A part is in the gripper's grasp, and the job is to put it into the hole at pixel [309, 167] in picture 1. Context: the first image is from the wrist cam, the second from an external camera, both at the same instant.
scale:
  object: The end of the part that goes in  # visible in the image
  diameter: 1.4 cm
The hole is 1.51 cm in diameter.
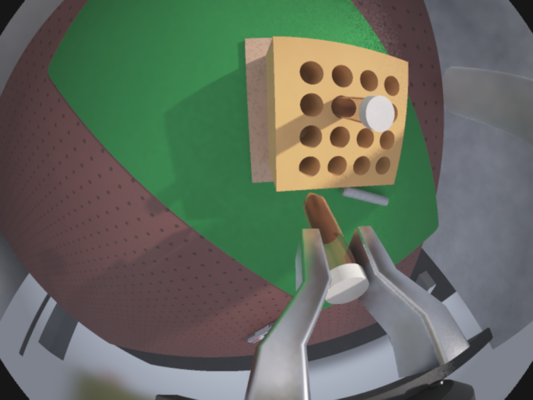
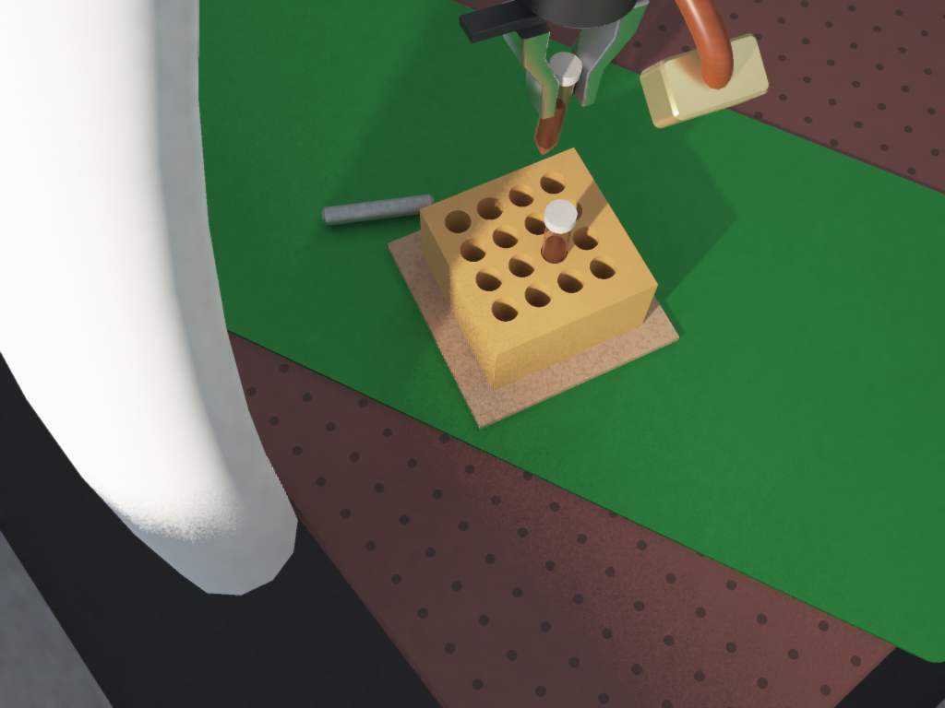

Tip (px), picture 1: [310, 195]
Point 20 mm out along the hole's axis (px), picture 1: [319, 178]
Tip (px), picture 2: [542, 151]
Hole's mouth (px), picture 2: [553, 182]
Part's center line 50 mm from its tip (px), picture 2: [557, 96]
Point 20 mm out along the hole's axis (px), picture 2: [556, 163]
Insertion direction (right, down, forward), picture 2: [-0.01, 0.39, 0.92]
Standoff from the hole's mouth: 8.9 mm
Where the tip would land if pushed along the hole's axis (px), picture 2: [541, 160]
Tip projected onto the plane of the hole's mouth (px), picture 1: [306, 189]

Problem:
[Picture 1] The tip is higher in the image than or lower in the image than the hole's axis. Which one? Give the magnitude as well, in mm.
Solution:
Lower, 16.4 mm

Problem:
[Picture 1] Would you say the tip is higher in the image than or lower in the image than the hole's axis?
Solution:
Lower

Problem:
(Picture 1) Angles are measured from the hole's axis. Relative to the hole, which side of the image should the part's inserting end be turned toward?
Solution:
Left

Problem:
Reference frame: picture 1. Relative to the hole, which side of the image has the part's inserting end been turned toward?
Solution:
Right

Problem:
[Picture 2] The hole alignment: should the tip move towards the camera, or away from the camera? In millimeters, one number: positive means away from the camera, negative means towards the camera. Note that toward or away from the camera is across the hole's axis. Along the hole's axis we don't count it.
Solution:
-14.1

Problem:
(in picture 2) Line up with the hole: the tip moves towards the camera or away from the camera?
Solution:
Towards

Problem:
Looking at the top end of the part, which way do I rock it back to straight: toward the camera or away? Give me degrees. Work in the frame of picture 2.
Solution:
Toward the camera, 2°

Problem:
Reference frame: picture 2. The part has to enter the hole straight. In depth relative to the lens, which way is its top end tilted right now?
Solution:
Away from the lens

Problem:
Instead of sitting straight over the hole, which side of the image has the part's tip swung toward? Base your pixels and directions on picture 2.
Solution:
Left

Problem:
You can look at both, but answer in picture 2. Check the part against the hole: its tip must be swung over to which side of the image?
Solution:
Right
